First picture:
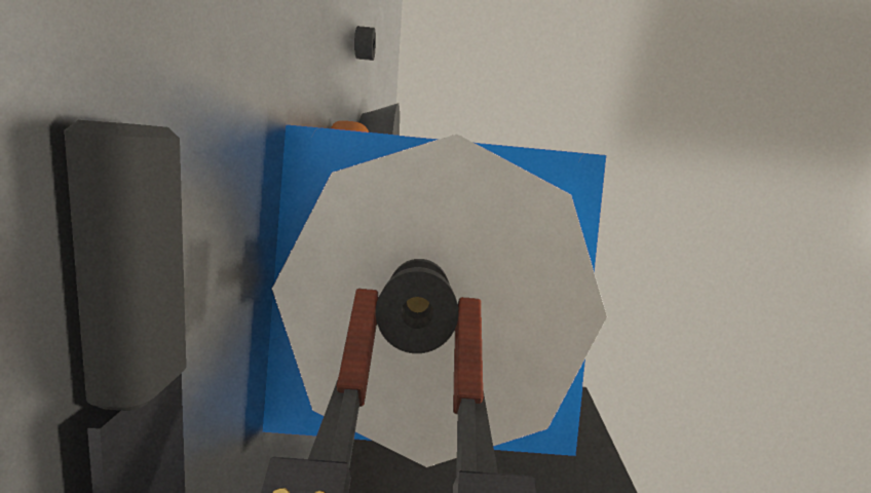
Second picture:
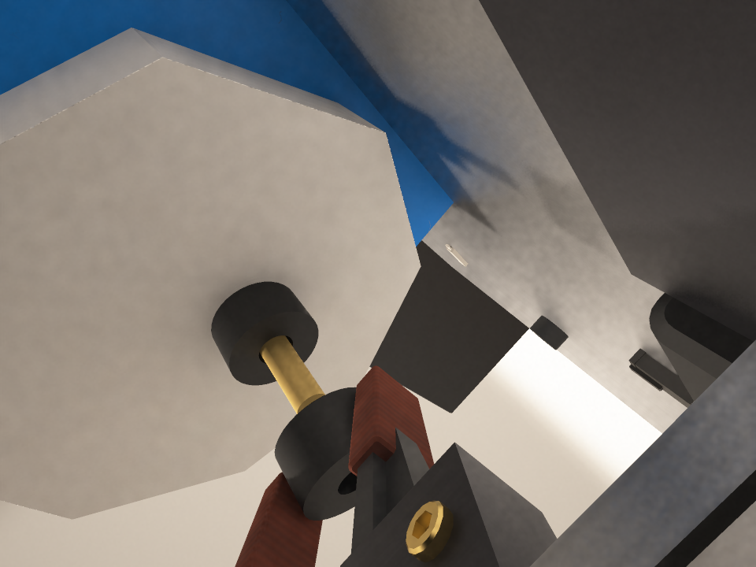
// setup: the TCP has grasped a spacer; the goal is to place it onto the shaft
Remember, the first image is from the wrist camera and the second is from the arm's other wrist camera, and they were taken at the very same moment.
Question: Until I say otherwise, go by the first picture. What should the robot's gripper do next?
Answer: It's lined up and straight, so slide it straight on.
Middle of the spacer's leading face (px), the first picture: (417, 304)
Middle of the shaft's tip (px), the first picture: (418, 301)
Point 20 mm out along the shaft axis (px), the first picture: (417, 312)
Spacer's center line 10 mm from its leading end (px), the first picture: (417, 310)
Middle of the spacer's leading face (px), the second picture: (326, 427)
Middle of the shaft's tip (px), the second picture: (312, 406)
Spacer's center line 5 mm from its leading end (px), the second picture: (337, 446)
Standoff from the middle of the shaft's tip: 0.006 m
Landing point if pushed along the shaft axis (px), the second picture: (312, 406)
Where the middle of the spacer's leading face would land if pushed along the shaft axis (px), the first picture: (418, 301)
